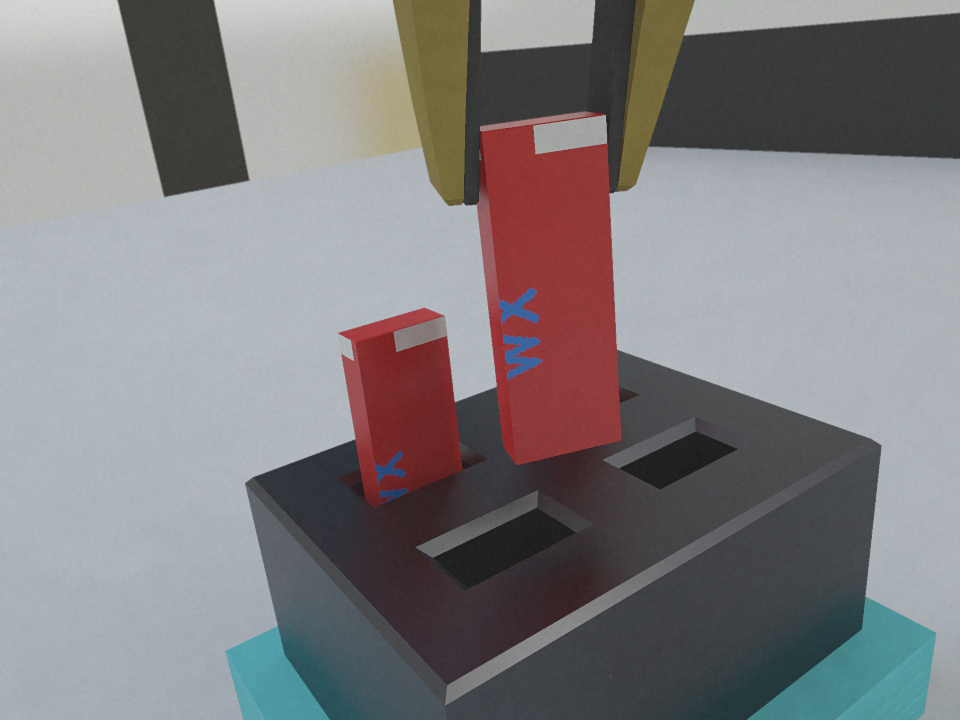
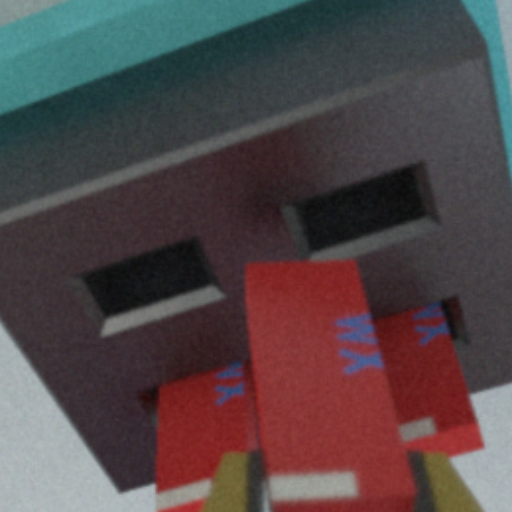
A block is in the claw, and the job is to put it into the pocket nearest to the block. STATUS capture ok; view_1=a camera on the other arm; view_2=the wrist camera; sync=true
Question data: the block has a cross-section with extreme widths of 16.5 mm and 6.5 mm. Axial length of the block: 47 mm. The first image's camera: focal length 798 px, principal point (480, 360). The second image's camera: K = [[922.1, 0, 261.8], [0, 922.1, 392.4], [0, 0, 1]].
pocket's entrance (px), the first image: (504, 535)
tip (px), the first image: (561, 443)
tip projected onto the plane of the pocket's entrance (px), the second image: (293, 238)
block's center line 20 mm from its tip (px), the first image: (551, 318)
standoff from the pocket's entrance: 11.1 mm
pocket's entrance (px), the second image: (362, 217)
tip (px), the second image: (299, 278)
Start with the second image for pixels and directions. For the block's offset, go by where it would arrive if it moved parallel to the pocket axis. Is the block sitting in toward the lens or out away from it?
out
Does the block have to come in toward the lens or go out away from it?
in
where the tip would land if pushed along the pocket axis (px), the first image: (565, 507)
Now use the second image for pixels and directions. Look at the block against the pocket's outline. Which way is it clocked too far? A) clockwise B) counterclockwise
A
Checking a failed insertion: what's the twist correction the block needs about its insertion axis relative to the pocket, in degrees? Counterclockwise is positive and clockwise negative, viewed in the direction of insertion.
19°
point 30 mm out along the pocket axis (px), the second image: (393, 335)
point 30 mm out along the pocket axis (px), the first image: (487, 347)
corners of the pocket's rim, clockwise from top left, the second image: (294, 212), (416, 172), (429, 223), (312, 260)
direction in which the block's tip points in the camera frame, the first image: [0.11, 0.92, 0.37]
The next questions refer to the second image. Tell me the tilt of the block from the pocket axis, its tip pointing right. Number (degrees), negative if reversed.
-1
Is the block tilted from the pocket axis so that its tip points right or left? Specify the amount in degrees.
1 degree left
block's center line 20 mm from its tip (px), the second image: (315, 363)
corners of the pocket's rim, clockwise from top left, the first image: (431, 547), (536, 498), (577, 523), (468, 579)
